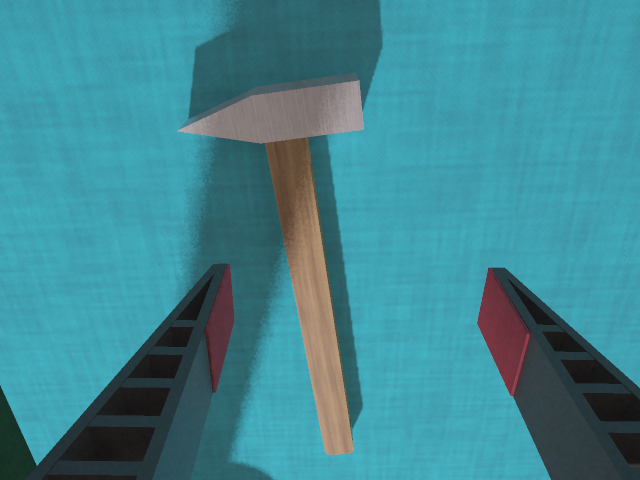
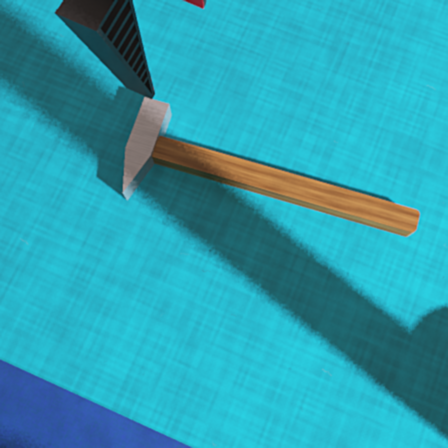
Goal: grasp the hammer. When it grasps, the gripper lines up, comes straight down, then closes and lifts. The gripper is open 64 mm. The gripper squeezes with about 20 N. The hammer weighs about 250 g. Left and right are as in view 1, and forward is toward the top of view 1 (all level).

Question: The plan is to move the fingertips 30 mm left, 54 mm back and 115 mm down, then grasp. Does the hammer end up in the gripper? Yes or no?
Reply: Yes

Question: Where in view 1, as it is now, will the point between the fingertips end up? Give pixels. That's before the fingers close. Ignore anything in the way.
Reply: (280, 255)

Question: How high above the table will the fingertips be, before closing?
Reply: 12 mm

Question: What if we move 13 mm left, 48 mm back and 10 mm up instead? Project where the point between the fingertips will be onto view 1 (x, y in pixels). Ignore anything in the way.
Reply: (308, 455)

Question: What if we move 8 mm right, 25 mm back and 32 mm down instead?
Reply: (372, 303)

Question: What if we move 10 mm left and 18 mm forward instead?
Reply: (317, 233)

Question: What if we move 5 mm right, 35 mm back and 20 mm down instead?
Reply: (365, 348)

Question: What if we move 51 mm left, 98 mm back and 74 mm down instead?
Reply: (235, 375)

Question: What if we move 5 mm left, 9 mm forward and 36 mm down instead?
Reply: (335, 204)

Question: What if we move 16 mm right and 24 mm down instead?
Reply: (404, 249)
